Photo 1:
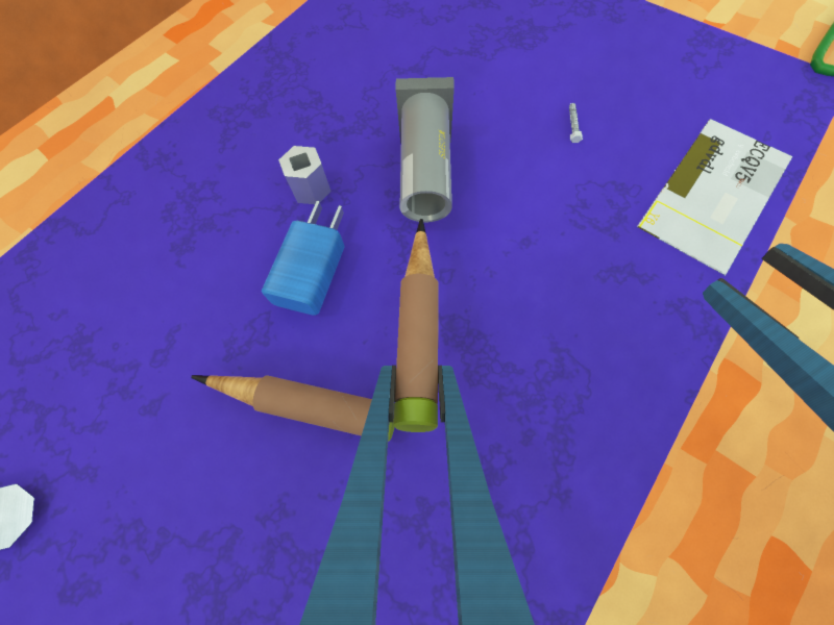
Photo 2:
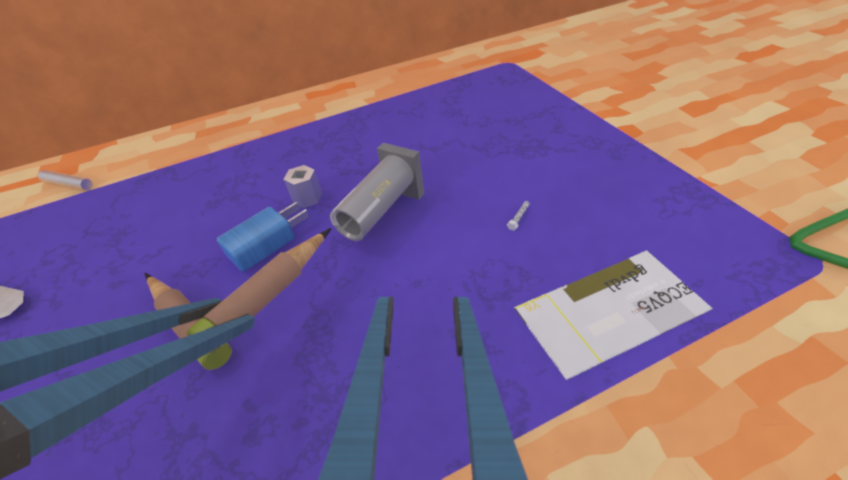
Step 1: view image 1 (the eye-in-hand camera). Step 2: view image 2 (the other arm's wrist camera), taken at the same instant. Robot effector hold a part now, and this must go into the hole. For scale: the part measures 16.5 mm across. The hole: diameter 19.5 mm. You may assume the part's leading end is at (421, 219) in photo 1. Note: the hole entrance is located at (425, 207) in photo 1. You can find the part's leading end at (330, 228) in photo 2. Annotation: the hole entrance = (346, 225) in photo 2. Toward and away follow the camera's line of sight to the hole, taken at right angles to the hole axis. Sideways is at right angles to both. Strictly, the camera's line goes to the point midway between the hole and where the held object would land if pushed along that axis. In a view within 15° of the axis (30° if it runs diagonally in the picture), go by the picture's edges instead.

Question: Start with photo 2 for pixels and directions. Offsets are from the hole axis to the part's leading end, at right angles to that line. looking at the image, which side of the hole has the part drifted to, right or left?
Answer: left
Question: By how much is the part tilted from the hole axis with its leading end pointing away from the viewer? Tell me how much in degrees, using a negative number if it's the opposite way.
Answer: 3
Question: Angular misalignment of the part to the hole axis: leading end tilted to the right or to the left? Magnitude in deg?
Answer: 4° right
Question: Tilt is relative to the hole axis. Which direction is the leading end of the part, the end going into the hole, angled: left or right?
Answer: right
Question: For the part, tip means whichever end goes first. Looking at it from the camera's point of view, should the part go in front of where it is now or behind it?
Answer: behind
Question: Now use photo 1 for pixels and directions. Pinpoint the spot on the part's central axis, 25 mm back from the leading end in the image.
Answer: (420, 263)
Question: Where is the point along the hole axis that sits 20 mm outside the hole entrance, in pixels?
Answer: (426, 242)
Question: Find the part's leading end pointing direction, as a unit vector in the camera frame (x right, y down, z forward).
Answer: [0.03, -0.89, 0.45]
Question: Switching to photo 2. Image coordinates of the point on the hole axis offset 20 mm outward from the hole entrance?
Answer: (327, 246)
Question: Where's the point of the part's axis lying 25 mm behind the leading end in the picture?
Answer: (302, 252)
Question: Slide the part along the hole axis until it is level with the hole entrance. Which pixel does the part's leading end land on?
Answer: (341, 217)
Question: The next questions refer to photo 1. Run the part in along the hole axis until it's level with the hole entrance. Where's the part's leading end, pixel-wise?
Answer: (421, 199)
